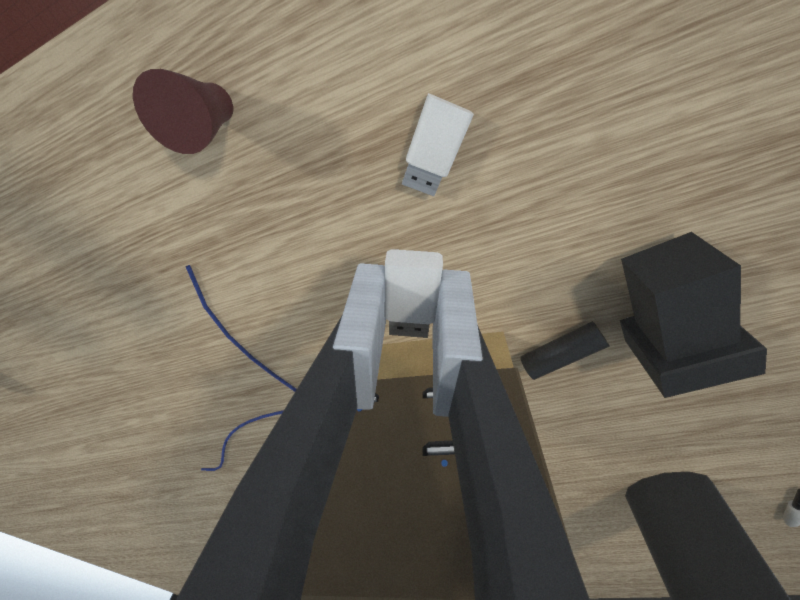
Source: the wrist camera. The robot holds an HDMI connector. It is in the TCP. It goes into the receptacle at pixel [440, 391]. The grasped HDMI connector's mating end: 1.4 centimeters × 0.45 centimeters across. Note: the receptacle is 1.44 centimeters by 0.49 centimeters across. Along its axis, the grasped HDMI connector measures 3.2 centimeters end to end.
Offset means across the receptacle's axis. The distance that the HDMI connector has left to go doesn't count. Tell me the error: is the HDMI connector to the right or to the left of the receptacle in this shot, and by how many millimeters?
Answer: To the left, 6.9 millimeters

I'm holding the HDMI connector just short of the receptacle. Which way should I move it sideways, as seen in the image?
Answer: Right.

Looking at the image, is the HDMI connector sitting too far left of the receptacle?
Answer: Yes

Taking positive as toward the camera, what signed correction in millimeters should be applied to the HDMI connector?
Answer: +8.3 mm

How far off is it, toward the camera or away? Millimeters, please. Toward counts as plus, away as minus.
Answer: -8.3 mm

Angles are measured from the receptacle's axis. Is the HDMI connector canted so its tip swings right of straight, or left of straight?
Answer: Left

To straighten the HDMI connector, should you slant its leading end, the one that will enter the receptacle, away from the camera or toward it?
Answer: toward
